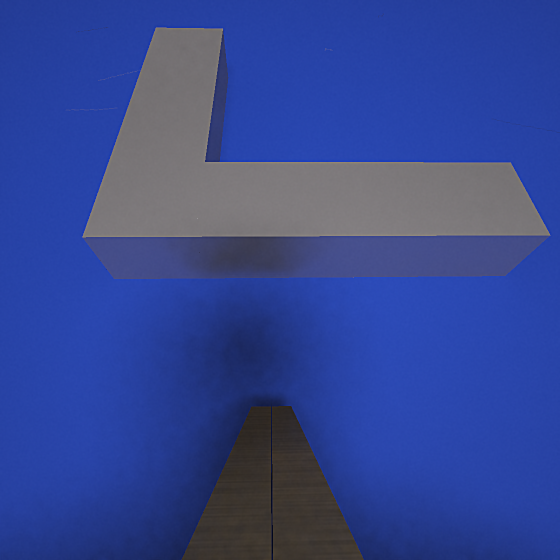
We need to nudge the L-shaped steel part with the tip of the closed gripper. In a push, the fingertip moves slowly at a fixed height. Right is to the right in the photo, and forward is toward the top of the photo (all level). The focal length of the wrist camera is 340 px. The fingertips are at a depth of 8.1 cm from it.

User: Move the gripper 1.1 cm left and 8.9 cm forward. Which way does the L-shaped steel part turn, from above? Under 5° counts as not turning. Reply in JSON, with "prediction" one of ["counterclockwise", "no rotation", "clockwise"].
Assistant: {"prediction": "no rotation"}
